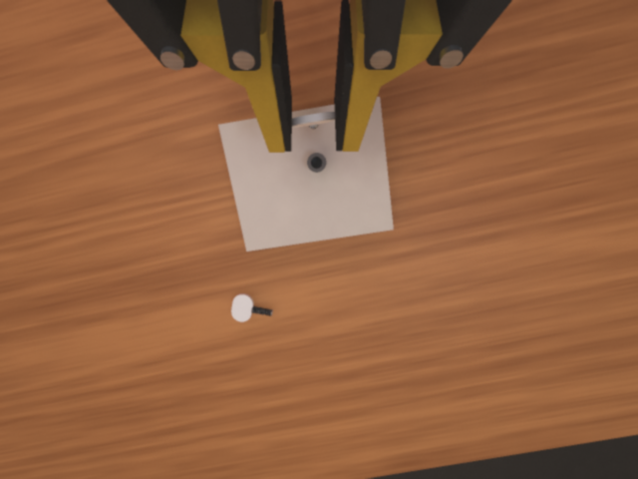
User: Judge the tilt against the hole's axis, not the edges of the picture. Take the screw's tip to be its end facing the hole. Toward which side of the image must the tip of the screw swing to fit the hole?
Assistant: Right
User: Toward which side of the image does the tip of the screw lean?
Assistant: Left
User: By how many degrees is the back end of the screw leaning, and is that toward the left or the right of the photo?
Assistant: 2°, toward the right.
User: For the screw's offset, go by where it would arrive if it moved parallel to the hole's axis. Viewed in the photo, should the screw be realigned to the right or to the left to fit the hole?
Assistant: Right
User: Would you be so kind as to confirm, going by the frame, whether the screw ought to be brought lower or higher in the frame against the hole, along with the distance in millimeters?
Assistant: Lower, 14.7 mm
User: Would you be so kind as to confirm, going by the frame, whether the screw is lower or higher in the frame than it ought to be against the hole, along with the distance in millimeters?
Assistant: Higher, 14.7 mm
